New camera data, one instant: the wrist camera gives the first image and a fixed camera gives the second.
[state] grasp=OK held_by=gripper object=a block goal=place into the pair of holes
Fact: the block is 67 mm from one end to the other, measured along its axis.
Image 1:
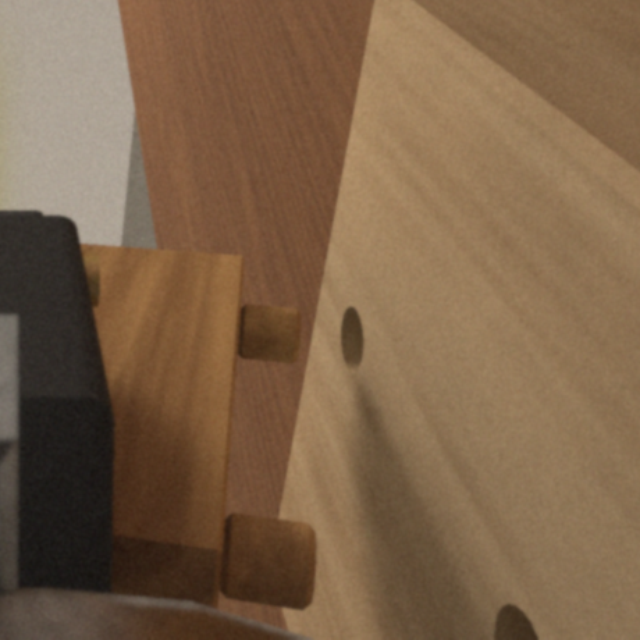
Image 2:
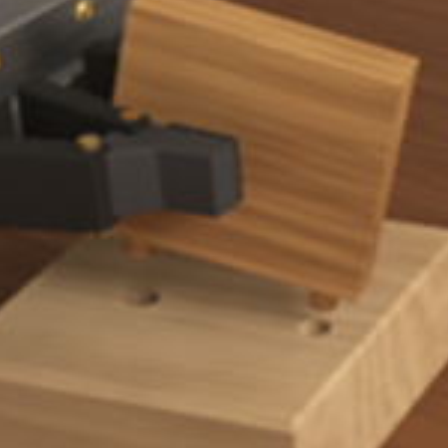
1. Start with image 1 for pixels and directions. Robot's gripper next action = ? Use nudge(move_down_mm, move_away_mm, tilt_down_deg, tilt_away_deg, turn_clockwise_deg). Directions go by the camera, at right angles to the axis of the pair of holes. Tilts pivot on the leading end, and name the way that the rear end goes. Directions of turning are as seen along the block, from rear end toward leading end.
nudge(3.9, -0.5, 7, -12, 9)

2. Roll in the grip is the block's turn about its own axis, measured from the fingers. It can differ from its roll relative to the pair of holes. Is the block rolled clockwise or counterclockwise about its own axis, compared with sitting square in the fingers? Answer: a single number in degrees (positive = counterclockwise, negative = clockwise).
17

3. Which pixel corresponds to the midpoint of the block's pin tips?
(304, 428)

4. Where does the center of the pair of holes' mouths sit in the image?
(418, 466)

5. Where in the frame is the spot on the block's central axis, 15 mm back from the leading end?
(163, 411)

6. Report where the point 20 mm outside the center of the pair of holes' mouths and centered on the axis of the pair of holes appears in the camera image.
(229, 466)

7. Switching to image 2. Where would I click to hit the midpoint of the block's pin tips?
(229, 278)

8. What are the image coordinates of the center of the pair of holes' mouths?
(227, 313)

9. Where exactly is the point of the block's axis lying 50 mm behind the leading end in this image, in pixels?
(262, 96)

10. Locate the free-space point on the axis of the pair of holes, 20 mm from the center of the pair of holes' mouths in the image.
(220, 240)

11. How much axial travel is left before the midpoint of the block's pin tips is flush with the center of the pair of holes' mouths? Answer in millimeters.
11.6 mm

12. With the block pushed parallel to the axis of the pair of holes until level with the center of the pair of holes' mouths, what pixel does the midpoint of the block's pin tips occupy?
(233, 320)

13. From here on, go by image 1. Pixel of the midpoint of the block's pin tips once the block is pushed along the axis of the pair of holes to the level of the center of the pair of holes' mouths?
(413, 428)
